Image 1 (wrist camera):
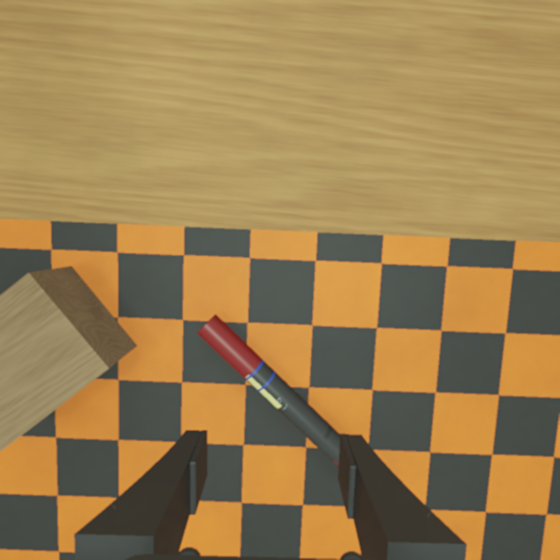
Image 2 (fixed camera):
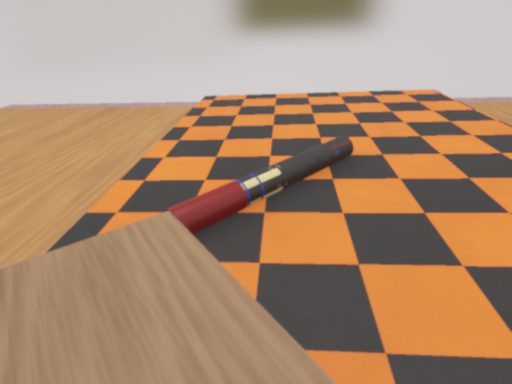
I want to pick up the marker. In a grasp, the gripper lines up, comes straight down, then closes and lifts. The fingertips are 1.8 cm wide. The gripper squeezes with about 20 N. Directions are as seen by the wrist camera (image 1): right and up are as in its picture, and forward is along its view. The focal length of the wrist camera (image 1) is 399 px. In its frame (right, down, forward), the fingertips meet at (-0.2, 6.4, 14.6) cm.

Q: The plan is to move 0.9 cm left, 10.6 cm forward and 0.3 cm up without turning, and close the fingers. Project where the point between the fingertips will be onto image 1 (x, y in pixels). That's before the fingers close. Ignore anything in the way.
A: (262, 376)

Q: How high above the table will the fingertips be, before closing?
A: 0.6 cm

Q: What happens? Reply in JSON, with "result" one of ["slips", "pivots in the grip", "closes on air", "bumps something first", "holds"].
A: {"result": "holds"}

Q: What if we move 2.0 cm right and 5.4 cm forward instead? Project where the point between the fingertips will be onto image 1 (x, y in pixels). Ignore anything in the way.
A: (315, 408)

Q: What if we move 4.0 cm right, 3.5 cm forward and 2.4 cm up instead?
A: (363, 368)
